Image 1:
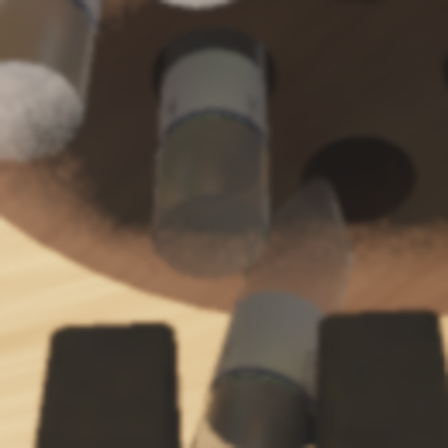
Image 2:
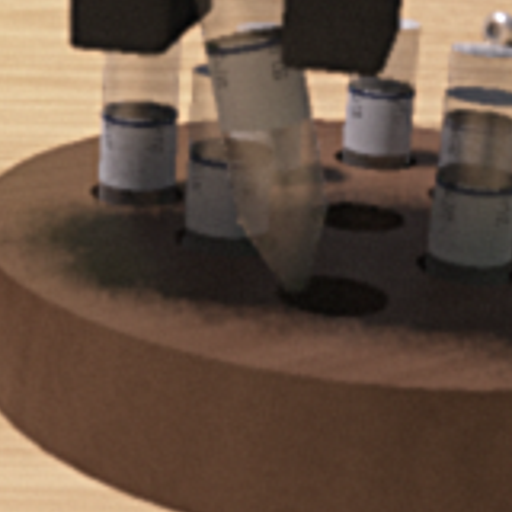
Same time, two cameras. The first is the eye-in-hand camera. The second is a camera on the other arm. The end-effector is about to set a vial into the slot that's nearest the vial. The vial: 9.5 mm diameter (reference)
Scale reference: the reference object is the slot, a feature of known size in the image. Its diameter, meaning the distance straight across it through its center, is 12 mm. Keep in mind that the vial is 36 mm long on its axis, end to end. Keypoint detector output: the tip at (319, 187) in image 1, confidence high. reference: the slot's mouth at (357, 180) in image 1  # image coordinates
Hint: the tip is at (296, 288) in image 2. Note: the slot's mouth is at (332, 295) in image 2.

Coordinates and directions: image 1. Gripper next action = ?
Swing the vial's rear end 14 degrees to the right and 3 degrees away from the viewer, pivoting on its tip. Shift the vial 3.9 mm to the right. Then push it straight in.
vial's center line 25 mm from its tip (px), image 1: (264, 398)
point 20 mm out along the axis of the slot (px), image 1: (377, 348)
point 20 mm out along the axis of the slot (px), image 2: (348, 109)
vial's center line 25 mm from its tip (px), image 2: (254, 54)
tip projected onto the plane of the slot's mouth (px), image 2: (295, 292)
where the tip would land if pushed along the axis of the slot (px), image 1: (319, 184)
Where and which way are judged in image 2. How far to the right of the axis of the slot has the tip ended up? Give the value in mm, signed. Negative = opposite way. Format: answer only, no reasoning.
-3.9
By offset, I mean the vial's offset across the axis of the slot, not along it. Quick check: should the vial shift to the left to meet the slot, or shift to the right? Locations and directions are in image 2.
It should shift to the right.
